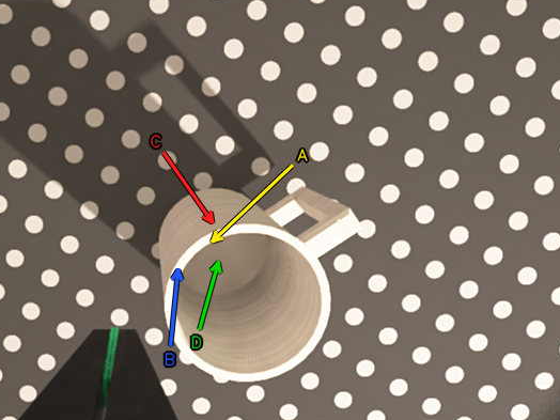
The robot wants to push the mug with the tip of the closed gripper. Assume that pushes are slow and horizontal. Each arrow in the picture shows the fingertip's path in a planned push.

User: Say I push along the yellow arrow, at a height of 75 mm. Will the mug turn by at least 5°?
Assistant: Yes
